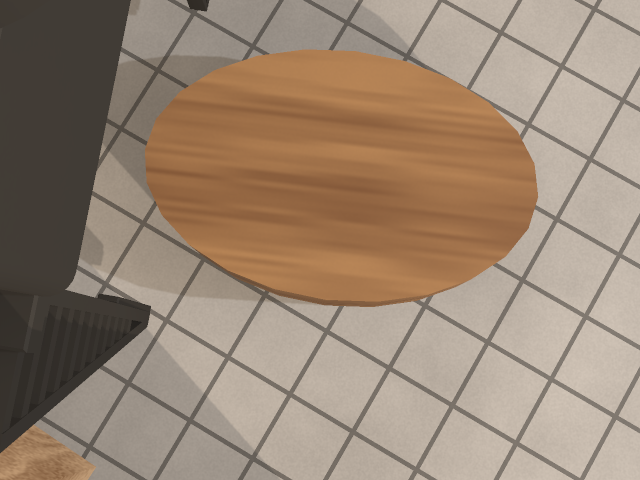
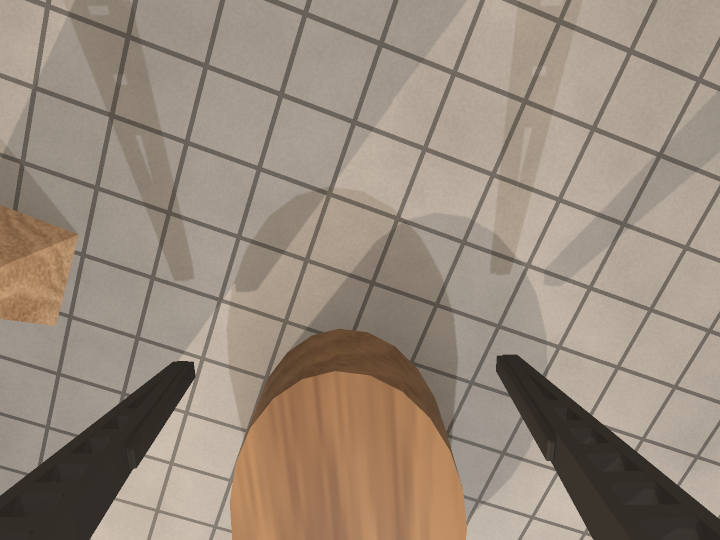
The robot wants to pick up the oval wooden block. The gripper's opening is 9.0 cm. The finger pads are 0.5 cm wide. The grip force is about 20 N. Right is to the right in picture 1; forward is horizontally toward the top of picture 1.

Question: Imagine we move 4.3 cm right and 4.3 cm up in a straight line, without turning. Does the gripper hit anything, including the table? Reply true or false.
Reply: false
